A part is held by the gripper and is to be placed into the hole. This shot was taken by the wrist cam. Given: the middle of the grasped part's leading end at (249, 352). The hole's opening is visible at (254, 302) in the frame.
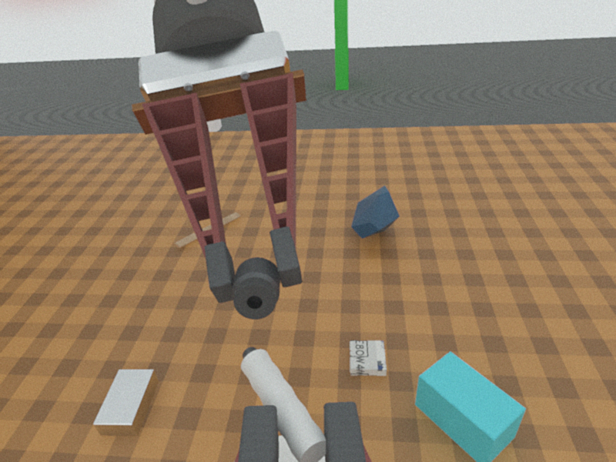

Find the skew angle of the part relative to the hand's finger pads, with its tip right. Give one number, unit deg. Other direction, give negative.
-29

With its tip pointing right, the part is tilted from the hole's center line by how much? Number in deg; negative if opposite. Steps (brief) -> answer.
Tip at (249, 352)
30 mm back along its center line: (287, 411)
If it were straight, that would be at (241, 415)
The difference has a component of 45.5 px right
At about 3.1 px/mm, that's 45.5 / 3.1 = 14.7 mm
Its rear end leans asin(14.7 / 30) = 29° that way, so its tip points left
Answer: -29

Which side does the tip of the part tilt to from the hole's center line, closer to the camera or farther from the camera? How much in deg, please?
2° closer

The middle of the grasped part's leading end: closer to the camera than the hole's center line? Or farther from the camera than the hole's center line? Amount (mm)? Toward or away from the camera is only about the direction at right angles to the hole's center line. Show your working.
Tip at (249, 352), hole at (254, 302)
Gap along the axis ≈ 29.0 mm
Pushed straight in, it lands at (254, 309)
Its miss has a component of 7.2 px farther from the camera
Scale that way ≈ 1.93 px/mm
Offset = 7.2 / 1.93 = 3.7 mm
Answer: 3.7 mm farther

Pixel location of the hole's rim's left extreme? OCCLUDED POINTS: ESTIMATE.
(246, 301)

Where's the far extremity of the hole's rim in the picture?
(253, 308)

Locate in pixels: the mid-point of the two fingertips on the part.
(300, 425)

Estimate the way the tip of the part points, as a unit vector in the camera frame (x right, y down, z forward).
[-0.51, -0.44, 0.74]

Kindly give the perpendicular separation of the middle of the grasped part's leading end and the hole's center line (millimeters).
3.8
